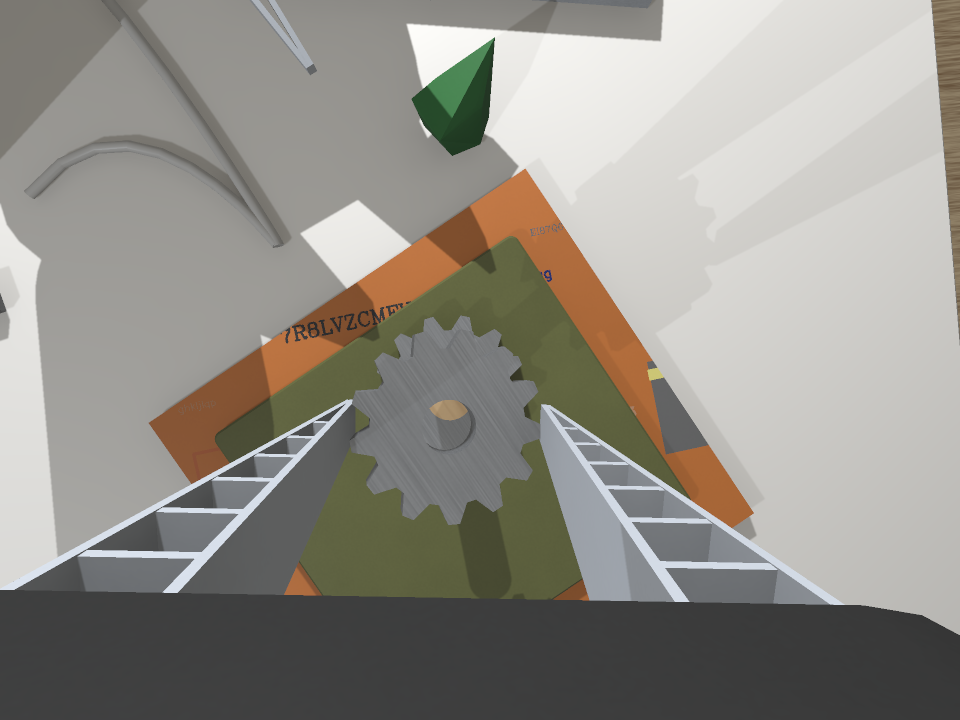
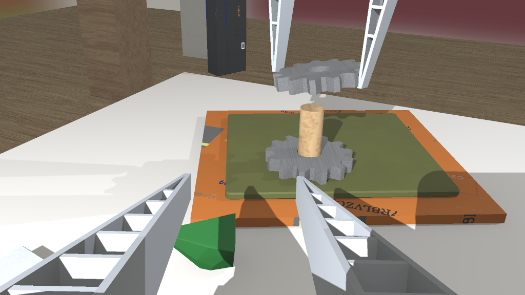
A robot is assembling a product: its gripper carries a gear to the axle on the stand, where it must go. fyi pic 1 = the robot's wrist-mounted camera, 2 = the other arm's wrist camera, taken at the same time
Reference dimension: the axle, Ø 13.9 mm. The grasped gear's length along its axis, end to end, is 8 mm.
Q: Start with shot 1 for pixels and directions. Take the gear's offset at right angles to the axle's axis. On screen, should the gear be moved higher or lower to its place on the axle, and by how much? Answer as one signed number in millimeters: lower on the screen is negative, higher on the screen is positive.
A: +6 mm
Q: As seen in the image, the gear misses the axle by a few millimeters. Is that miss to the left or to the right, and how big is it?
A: To the left, 1 mm
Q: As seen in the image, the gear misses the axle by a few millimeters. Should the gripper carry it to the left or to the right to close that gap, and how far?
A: To the right, 1 mm
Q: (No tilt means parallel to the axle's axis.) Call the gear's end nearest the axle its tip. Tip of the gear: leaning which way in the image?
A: Left
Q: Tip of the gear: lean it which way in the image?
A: Right
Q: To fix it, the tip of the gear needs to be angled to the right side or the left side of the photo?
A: It needs to be angled to the right side.
